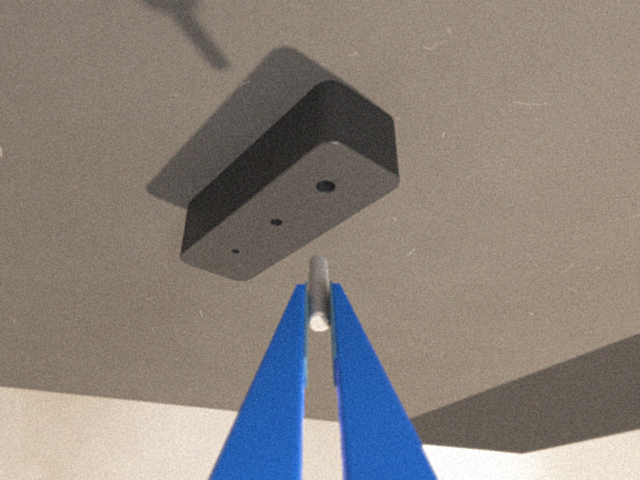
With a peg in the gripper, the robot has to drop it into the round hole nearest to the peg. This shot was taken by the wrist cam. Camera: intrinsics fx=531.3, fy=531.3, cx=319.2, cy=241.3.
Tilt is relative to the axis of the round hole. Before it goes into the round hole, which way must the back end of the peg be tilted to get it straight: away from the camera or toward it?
The back end must be tilted 33° away from the camera.
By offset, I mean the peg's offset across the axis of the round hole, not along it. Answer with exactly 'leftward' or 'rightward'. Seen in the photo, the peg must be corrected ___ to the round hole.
rightward
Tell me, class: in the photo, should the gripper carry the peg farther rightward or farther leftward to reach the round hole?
It should carry it farther rightward.
